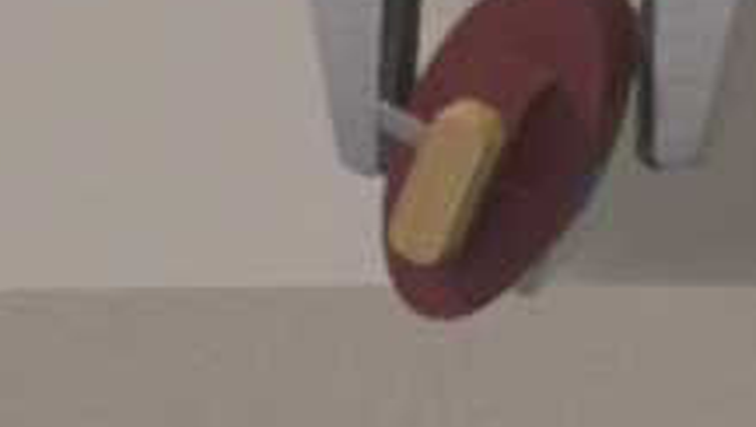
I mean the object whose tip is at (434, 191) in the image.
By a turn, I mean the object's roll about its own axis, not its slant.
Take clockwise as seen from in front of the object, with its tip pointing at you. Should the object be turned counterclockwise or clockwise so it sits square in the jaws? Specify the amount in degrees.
31° counterclockwise

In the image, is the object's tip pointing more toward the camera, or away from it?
Toward

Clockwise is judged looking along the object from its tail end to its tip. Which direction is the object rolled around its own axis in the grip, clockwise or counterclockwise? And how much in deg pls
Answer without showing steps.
31° counterclockwise

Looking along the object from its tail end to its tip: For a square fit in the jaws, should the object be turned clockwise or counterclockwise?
Clockwise
